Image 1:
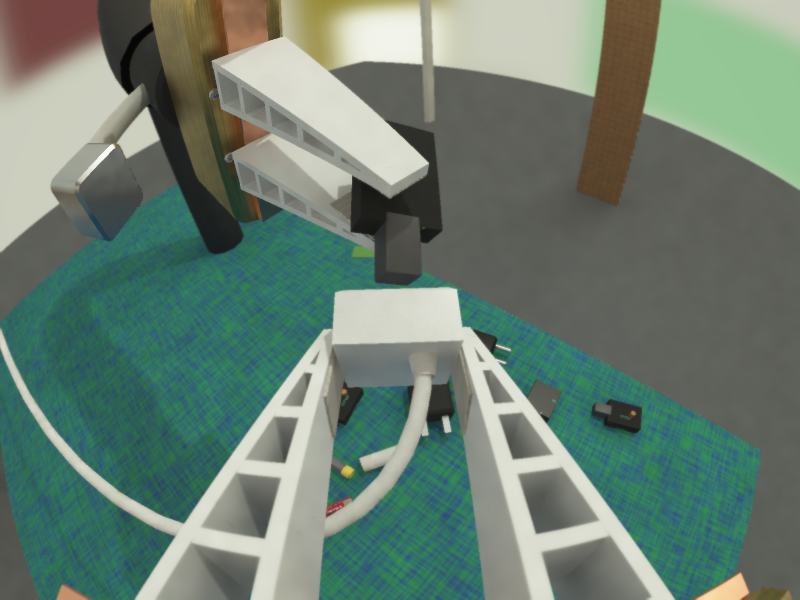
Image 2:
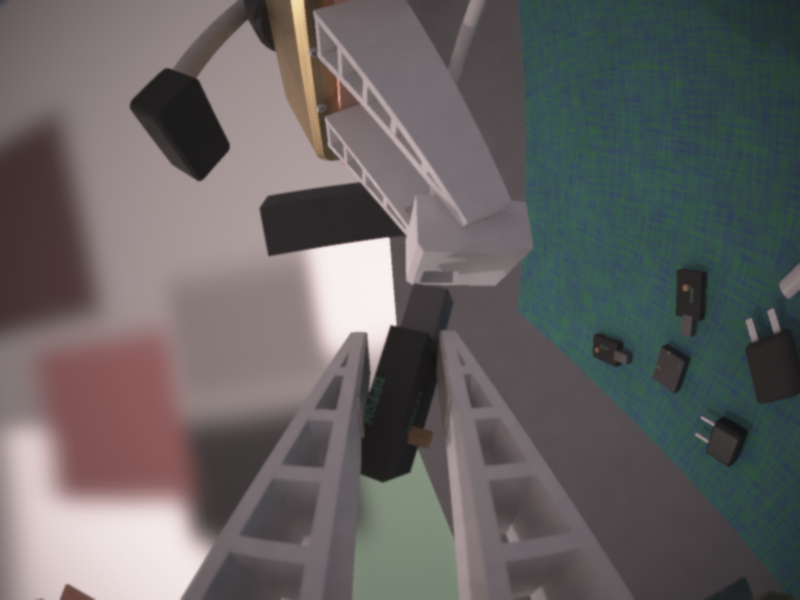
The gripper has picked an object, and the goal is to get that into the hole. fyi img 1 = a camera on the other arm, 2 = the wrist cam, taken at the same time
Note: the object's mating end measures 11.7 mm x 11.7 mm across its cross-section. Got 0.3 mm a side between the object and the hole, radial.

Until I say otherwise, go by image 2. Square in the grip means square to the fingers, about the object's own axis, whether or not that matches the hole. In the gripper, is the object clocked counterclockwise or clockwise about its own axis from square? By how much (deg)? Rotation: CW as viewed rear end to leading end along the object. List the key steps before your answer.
Across its leading end, its midline runs from (417, 289) to (450, 295)
Square in the fingers, that would run from (417, 287) to (451, 296)
So it's rolled about 17° counterclockwise
Final answer: 17° counterclockwise
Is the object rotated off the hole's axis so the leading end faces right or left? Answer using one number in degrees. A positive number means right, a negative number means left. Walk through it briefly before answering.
Leading end at (434, 292)
50 mm back along its center line: (388, 447)
If it were straight, that would be at (438, 452)
The difference has a component of 48.7 px left
At about 3.35 px/mm, that's 48.7 / 3.35 = 14.5 mm
Its rear end leans asin(14.5 / 50) = 17° that way, so its leading end points right
Final answer: +17
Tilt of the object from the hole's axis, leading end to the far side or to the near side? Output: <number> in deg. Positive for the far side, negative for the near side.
+3
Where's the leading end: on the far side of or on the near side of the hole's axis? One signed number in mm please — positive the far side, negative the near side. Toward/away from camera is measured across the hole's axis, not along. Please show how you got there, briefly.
Image 2: leading end at (434, 292), hole at (439, 277)
Image 1: leading end at (397, 279), hole at (418, 303)
Let g be the gap along the axis, d the offset away from image 2's camera, and s the offset to the right in image 2
s ≈ -1.8 mm
In image 2 it looks 4.6 mm out along the axis: 0.95 g + 0.32 d = 4.6
In image 1 it looks -5.8 mm across the axis (right is positive): 0.96 d - 0.28 s = -5.8
Solving: g = 7.1 mm, d = -6.6 mm
Final answer: -6.6
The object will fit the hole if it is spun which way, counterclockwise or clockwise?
clockwise
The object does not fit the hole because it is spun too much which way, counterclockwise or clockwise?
counterclockwise
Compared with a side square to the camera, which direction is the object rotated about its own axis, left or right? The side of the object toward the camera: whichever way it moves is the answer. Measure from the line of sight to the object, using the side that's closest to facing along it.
left
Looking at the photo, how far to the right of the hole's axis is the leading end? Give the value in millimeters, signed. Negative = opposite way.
-1.8
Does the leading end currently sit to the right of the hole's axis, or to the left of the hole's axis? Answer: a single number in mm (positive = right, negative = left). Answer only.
-1.8
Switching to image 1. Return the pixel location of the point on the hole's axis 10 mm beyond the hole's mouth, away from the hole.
(416, 276)
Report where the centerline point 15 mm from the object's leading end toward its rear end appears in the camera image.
(396, 234)
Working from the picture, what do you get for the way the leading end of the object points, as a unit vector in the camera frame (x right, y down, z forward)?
[0.03, 0.97, -0.26]
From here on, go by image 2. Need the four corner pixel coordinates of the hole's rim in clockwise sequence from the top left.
(423, 270), (460, 271), (452, 283), (419, 282)
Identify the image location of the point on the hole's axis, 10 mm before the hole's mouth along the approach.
(440, 305)
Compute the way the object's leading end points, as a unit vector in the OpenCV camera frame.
[0.28, -0.92, 0.27]
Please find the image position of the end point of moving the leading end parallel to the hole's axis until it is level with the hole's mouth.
(433, 271)
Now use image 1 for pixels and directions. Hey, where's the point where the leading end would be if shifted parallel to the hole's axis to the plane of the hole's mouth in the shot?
(398, 298)
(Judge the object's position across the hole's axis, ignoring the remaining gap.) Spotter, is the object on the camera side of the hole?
Yes
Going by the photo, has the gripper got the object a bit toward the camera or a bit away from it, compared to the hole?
A bit toward the camera, 3.4 mm.
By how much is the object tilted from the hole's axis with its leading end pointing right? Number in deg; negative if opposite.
-2
